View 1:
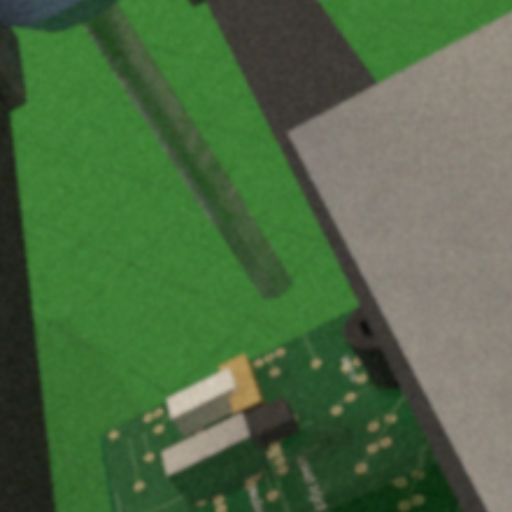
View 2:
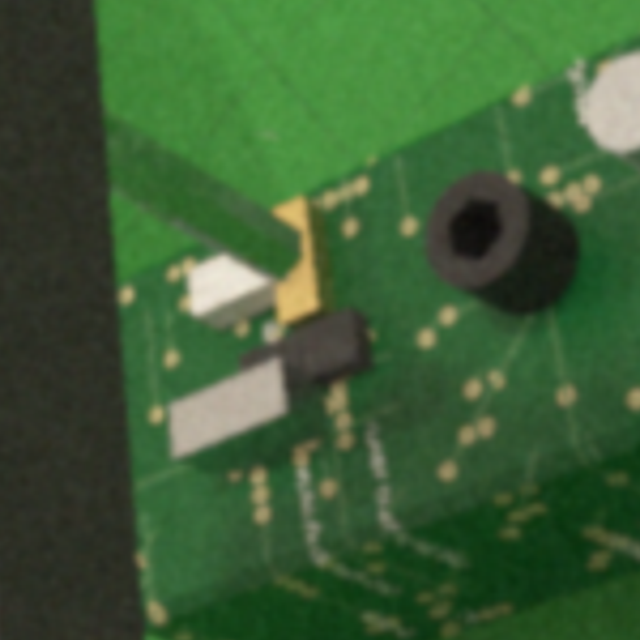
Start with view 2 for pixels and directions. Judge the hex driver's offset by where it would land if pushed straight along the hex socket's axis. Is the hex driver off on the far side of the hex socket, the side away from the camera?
Yes

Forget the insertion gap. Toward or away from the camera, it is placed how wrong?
Too far away from the camera

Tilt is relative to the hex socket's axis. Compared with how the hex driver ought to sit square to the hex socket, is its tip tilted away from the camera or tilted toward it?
Toward it

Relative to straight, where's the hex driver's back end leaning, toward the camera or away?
It's leaning away from the camera.

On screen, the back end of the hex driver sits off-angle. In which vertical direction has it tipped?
Up

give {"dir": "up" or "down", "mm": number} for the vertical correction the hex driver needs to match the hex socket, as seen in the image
{"dir": "up", "mm": 7.2}
